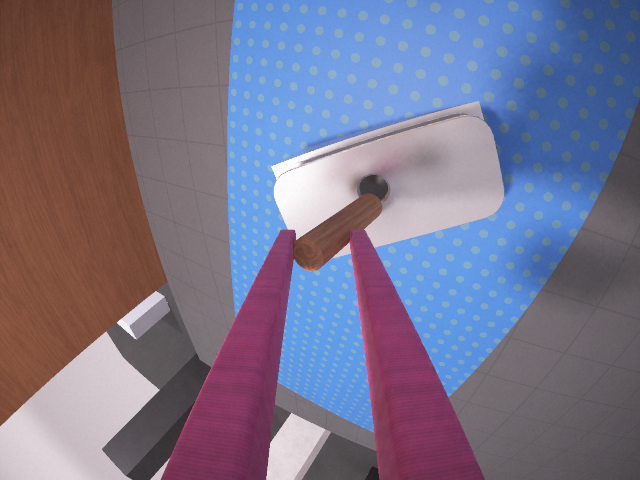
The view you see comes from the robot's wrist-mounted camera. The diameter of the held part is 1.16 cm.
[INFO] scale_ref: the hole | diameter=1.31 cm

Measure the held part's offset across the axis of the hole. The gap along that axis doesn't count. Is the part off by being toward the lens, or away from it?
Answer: Away from the lens, 7 mm.
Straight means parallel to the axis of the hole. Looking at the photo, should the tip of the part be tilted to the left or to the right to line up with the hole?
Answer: To the left.
